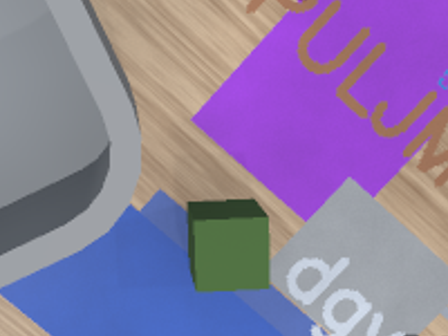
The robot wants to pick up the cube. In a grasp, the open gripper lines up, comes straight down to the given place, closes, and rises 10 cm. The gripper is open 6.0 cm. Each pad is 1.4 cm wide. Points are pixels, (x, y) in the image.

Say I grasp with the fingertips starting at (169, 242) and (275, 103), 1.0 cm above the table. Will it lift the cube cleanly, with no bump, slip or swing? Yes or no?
No
